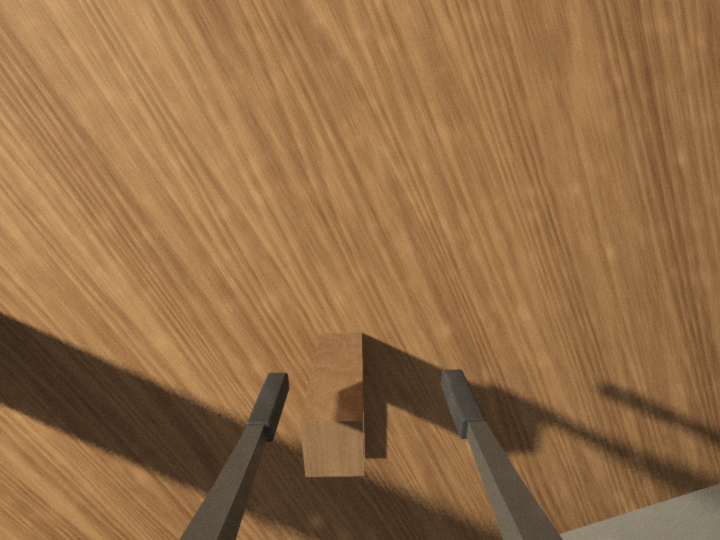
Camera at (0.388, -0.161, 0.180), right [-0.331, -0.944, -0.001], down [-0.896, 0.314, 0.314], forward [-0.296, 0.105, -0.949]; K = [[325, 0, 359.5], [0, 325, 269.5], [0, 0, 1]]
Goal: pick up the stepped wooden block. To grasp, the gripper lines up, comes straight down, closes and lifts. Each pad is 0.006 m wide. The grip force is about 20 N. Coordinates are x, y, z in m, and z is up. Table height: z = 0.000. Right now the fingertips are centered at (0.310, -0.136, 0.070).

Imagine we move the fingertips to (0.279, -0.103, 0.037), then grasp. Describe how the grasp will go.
It's held firmly, and lifts cleanly.

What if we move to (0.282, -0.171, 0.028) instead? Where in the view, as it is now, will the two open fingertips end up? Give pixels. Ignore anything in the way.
(387, 353) and (501, 351)

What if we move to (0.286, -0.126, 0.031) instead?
(305, 373) and (418, 371)

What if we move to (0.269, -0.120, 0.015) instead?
(311, 383) and (412, 381)

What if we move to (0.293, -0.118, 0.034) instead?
(285, 371) and (401, 369)
